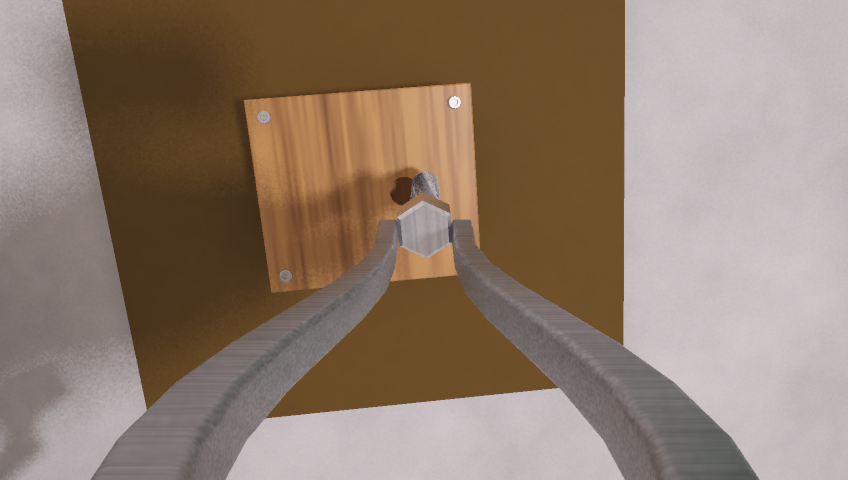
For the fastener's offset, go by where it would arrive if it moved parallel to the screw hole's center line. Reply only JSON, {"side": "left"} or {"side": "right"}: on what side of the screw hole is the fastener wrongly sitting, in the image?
{"side": "right"}
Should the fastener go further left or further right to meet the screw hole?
left
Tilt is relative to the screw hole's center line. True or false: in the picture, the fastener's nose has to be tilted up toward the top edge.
False
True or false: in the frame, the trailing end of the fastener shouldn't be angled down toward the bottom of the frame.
True
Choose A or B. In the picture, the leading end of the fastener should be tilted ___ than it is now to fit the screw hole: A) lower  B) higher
A
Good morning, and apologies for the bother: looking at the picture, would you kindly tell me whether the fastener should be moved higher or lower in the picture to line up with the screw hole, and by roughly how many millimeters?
Lower, by 4.0 mm
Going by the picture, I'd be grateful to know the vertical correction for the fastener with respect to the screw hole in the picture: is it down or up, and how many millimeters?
Down, 4.0 mm
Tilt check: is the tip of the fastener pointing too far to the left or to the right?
right
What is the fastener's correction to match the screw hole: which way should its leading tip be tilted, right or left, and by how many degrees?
Left, 4 degrees
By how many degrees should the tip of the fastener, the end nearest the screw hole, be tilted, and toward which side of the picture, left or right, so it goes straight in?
4° to the left
